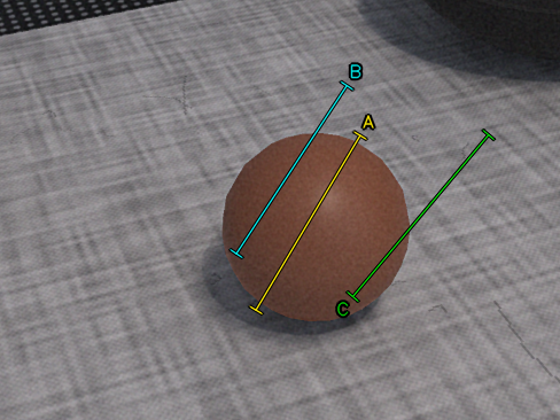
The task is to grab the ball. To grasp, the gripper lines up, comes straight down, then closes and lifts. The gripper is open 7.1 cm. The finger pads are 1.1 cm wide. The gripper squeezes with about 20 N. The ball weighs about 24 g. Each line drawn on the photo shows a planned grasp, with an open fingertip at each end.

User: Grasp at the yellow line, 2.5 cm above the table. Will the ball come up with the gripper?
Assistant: Yes
